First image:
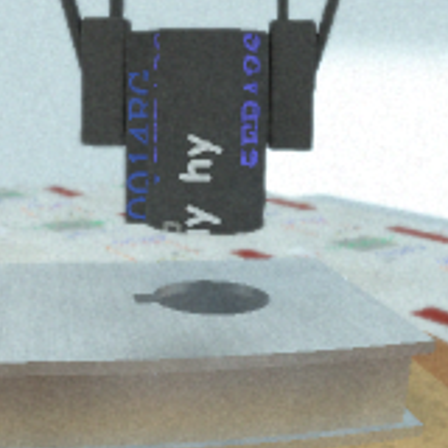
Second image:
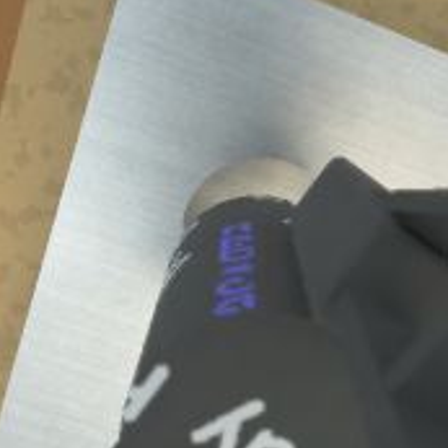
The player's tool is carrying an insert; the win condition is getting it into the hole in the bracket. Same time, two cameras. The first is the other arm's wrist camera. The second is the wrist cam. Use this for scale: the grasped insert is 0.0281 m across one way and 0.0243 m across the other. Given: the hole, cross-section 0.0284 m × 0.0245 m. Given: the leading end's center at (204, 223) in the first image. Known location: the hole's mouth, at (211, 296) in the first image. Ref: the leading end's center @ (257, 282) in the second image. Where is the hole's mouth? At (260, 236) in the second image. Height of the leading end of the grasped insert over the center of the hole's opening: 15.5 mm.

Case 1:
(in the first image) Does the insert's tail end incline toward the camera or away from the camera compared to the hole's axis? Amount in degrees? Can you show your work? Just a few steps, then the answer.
If it were straight, the insert would be seen about 79° from end-on
It's seen about 79° from end-on
Its tail end leans 79 - 79 = 0°
Answer: 0°
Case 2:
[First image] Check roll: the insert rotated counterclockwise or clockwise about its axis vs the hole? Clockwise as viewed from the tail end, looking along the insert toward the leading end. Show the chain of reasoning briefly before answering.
Across its leading end, its midline runs from (136, 220) to (274, 225)
Matched to the hole, that would run from (135, 224) to (271, 222)
So it's rolled about 15° clockwise
Answer: clockwise
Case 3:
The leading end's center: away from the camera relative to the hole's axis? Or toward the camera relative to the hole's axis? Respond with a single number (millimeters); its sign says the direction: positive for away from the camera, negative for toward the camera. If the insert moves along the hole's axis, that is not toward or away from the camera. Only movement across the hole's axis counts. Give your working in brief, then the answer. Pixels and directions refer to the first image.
The first image: leading end at (204, 223), hole at (211, 296)
The second image: leading end at (257, 282), hole at (260, 236)
Let g be the gap along the axis, d the offset away from the first image's camera, and s the offset to the right in the first image
s ≈ -1.9 mm
In the first image it looks 14.7 mm out along the axis: 0.96 g + 0.29 d = 14.7
In the second image it looks -1.0 mm across the axis (right is positive): -0.77 d + 0.63 s = -1.0
Solving: g = 15.4 mm, d = -0.3 mm
Answer: -0.3
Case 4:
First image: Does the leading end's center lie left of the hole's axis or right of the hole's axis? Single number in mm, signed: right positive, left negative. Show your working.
Leading end at (204, 223), hole at (211, 296)
Gap along the axis ≈ 15.5 mm
Pushed straight in, it lands at (202, 296)
Its miss has a component of 9.1 px left
Scale that way ≈ 4.83 px/mm
Offset = 9.1 / 4.83 = 1.9 mm
Answer: -1.9
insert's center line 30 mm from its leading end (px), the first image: (208, 74)
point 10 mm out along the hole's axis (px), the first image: (213, 249)
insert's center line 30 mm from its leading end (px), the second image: (262, 395)
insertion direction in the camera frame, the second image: [0.00, -0.38, 0.93]
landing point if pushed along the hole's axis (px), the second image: (254, 247)
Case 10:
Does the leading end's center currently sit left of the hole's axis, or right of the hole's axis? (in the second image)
left
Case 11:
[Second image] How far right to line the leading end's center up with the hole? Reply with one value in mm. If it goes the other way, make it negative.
0.9
